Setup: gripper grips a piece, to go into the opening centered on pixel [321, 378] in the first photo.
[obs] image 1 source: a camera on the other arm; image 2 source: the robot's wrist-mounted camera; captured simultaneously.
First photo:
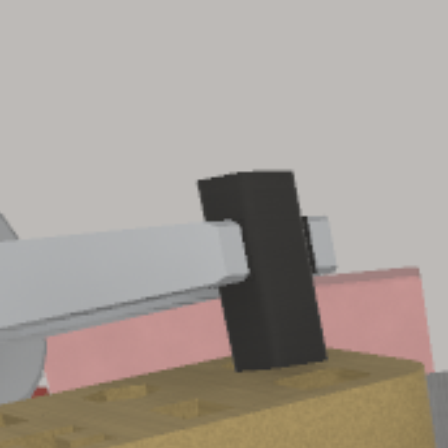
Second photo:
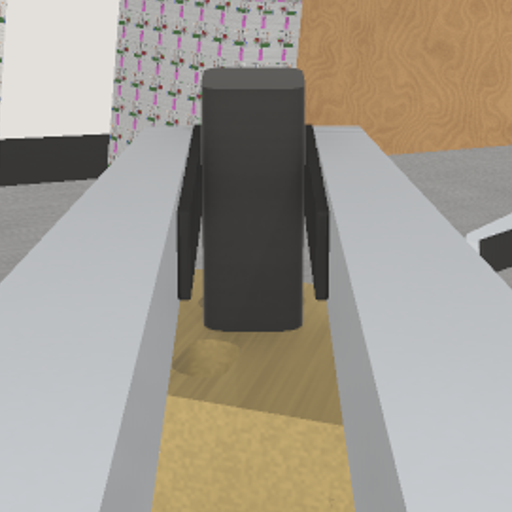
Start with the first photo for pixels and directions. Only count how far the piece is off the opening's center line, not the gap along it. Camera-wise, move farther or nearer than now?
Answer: Nearer

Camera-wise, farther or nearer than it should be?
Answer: Farther

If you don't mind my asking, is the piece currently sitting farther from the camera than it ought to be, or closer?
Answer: farther

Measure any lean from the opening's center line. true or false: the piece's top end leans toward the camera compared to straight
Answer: false

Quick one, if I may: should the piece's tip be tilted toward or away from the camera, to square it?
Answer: Away

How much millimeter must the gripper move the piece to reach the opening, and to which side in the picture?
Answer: 6.6 mm to the right
